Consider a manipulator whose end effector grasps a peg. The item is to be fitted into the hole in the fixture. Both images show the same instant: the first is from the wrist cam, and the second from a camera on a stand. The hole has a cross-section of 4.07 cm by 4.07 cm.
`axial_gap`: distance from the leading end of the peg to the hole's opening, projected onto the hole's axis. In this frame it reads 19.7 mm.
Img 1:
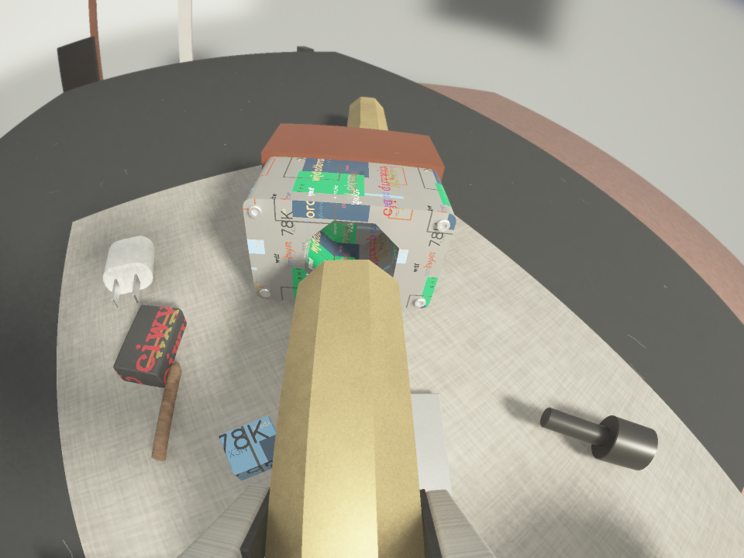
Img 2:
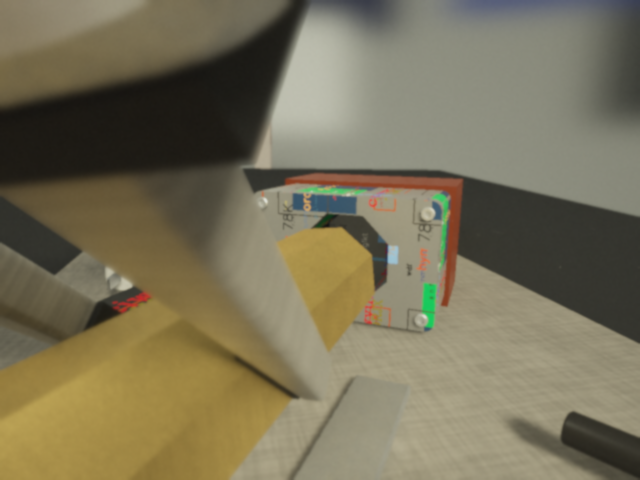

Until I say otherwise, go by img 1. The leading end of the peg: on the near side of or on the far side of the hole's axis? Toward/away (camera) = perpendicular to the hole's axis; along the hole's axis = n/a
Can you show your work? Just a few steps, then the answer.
Img 1: tip at (349, 294), hole at (350, 260)
Img 2: tip at (328, 273), hole at (343, 258)
Let g be the gap along the axis, d the offset away from img 1's camera, and s the offset to the right in img 1
s ≈ -0.2 mm
In img 1 it looks 13.9 mm out along the axis: 0.65 g + 0.76 d = 13.9
In img 2 it looks 1.0 mm across the axis (down is positive): 0.78 d + 0.63 s = 1.0
Solving: g = 19.7 mm, d = 1.4 mm
Final answer: Far side
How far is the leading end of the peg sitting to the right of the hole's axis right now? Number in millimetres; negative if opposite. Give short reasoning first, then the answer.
Tip at (349, 294), hole at (350, 260)
Gap along the axis ≈ 19.7 mm
Pushed straight in, it lands at (350, 262)
Its miss has a component of 0.4 px left
Scale that way ≈ 2.26 px/mm
Offset = 0.4 / 2.26 = 0.2 mm
Final answer: -0.2
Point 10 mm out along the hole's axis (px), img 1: (350, 275)
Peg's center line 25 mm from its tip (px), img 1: (347, 345)
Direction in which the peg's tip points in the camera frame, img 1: [-0.03, -0.69, 0.73]
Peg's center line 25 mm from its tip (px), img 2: (305, 291)
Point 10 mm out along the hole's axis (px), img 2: (336, 264)
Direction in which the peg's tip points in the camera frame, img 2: [0.36, -0.20, 0.91]
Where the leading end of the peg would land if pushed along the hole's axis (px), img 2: (343, 262)
